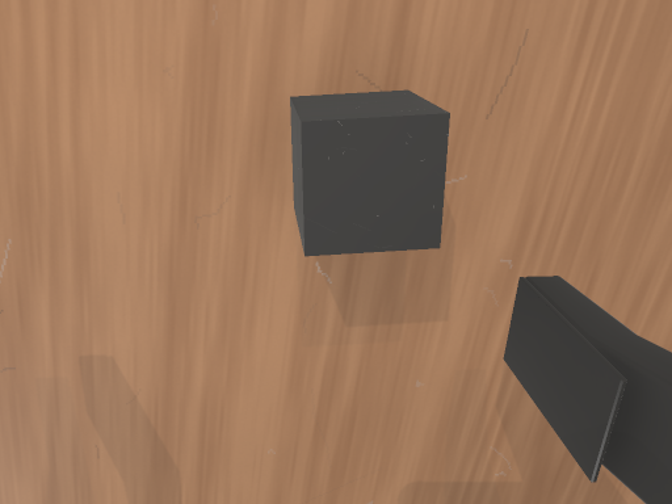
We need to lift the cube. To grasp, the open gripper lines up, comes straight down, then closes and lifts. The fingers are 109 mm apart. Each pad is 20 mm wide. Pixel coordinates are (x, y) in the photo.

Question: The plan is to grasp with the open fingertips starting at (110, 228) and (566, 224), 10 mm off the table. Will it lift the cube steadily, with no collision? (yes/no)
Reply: yes
